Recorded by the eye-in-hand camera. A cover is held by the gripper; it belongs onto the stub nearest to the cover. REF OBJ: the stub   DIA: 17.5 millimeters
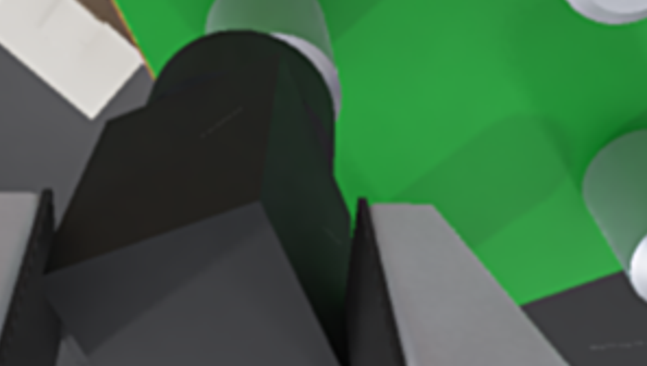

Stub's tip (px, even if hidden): (273, 108)
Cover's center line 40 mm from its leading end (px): (202, 310)
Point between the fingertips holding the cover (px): (204, 264)
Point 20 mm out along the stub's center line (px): (281, 186)
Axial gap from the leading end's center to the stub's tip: 0.0025 m
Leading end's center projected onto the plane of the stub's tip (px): (241, 111)
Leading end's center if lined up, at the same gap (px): (274, 116)

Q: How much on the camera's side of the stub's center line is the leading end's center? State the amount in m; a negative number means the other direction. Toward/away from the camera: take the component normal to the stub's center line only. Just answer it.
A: -0.0001

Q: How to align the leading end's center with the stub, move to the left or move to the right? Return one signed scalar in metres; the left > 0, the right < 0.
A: -0.0040

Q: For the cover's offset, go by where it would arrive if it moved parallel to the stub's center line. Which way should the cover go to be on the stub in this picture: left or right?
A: right

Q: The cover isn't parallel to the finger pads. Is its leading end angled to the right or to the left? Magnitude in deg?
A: Right, 6°

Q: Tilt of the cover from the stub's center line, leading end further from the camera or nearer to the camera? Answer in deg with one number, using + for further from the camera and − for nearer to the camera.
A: +1

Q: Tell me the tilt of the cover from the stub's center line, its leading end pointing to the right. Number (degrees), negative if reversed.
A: +6

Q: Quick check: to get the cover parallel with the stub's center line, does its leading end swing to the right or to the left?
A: Left
